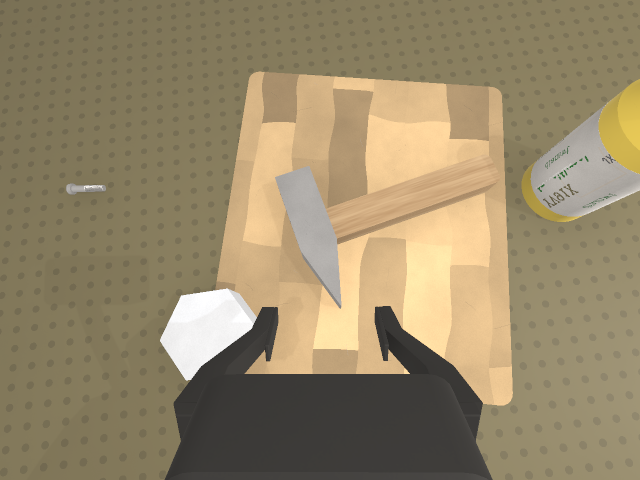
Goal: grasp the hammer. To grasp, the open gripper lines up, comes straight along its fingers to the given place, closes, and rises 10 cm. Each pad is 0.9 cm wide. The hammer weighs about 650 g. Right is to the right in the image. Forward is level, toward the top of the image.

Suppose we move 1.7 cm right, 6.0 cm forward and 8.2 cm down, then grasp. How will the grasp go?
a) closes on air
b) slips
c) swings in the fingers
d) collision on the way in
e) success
d

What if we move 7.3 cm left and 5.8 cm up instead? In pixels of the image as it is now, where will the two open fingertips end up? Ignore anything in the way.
[67, 307] and [201, 306]

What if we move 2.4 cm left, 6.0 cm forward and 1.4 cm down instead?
[245, 214] and [328, 214]

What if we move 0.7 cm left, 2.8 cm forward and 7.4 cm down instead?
[282, 280] and [350, 280]

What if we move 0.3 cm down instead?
[278, 314] and [373, 313]
